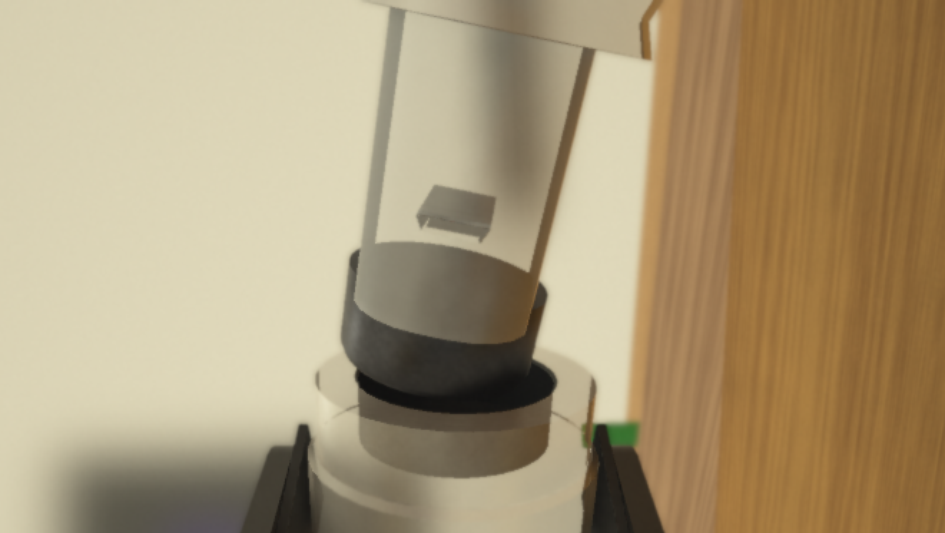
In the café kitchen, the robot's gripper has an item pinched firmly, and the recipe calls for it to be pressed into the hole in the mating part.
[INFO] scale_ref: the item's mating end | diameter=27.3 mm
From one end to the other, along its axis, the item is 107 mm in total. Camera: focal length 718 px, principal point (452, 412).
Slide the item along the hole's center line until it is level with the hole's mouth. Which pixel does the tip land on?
(434, 373)
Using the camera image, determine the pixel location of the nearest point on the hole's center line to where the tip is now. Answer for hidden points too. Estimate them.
(456, 358)
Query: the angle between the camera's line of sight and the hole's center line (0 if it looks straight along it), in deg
70.2°
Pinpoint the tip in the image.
(434, 356)
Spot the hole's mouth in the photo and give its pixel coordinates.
(456, 374)
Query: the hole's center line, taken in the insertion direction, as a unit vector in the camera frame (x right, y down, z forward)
[-0.03, 0.92, 0.39]
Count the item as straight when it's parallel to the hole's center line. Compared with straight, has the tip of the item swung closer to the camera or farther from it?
farther
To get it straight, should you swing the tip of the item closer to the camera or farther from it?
closer
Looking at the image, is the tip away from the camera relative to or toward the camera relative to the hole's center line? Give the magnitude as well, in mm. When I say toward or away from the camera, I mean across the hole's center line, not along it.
away, 0.4 mm
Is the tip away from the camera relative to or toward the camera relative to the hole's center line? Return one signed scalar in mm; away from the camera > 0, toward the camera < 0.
0.4
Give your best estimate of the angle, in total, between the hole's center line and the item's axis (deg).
10.4°
